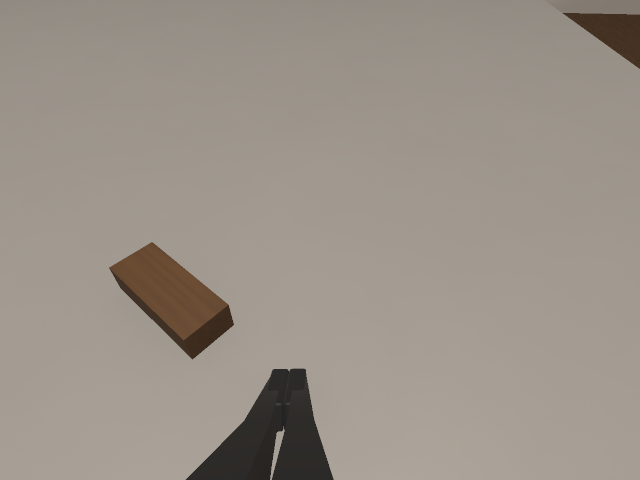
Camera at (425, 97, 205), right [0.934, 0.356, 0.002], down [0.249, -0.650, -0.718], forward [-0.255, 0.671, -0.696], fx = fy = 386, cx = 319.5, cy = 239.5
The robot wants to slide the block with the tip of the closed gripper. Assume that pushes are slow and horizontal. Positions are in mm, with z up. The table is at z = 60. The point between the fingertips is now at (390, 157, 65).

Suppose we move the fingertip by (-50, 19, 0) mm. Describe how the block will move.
It slides, and turns counterclockwise by about 10° (seen from above).
